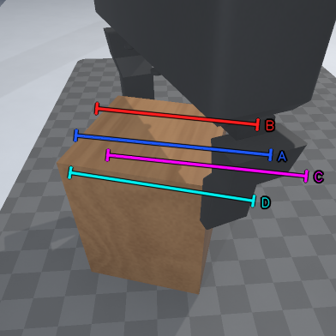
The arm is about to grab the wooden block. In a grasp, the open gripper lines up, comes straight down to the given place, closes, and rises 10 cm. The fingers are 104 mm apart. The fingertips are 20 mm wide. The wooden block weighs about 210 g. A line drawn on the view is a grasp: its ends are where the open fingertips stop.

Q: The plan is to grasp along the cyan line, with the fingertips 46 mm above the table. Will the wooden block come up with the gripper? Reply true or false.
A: true
